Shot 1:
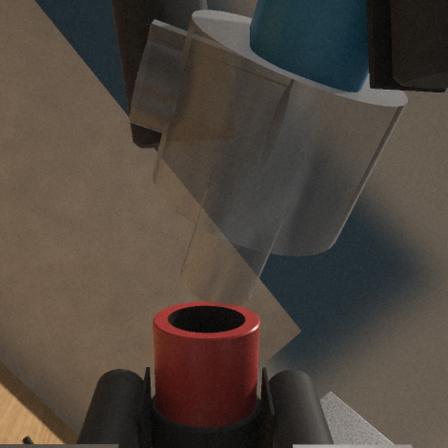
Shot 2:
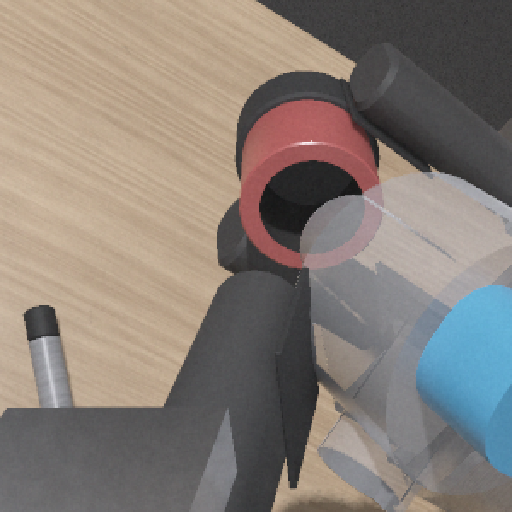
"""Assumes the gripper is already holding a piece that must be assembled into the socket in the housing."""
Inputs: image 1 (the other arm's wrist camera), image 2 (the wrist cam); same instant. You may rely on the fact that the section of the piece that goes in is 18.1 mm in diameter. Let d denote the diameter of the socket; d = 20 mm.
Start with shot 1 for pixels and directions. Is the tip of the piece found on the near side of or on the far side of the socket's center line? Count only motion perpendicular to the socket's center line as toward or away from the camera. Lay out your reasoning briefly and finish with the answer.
Shot 1: tip at (215, 283), socket at (206, 318)
Shot 2: tip at (342, 239), socket at (312, 208)
Let g be the gap along the axis, d the offset away from shot 1's camera, and s the offset to the right in shot 1
s ≈ 2.2 mm
In shot 1 it looks 8.3 mm out along the axis: 0.94 g + 0.35 d = 8.3
In shot 2 it looks 6.1 mm out along the axis: 0.43 g - 0.63 d - 0.65 s = 6.1
Solving: g = 10.6 mm, d = -4.7 mm
Final answer: near side
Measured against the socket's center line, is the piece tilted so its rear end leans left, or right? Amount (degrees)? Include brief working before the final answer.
Tip at (215, 283)
50 mm back along its center line: (297, 68)
If it were straight, that would be at (218, 49)
The difference has a component of 74.0 px right
At about 5.13 px/mm, that's 74.0 / 5.13 = 14.4 mm
Its rear end leans asin(14.4 / 50) = 17° that way, so its tip points left
Final answer: 17° right
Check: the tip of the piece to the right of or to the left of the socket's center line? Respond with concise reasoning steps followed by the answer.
Tip at (215, 283), socket at (206, 318)
Gap along the axis ≈ 10.7 mm
Pushed straight in, it lands at (215, 325)
Its miss has a component of 8.5 px right
Scale that way ≈ 3.96 px/mm
Offset = 8.5 / 3.96 = 2.1 mm
Final answer: right
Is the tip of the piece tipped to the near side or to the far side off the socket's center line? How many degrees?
17° to the far side
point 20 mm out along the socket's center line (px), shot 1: (207, 240)
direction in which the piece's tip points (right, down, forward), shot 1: [-0.30, 0.73, 0.62]
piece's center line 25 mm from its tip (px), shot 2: (412, 294)
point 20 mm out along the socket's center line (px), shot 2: (317, 257)
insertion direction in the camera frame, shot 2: [-0.22, -0.44, 0.87]
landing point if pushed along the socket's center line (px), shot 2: (339, 214)
